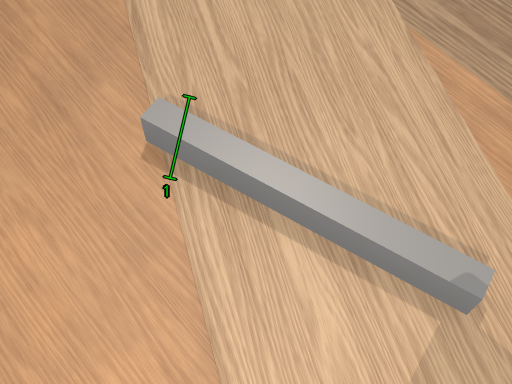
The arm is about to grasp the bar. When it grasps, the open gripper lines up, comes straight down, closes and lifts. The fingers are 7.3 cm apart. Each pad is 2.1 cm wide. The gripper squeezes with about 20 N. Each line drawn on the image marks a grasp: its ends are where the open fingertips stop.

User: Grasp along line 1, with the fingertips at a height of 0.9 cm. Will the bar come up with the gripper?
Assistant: Yes.
